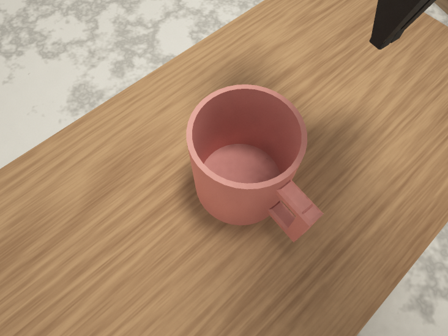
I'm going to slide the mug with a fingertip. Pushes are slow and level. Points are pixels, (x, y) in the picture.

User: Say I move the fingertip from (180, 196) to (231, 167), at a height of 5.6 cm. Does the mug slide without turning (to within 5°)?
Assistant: Yes
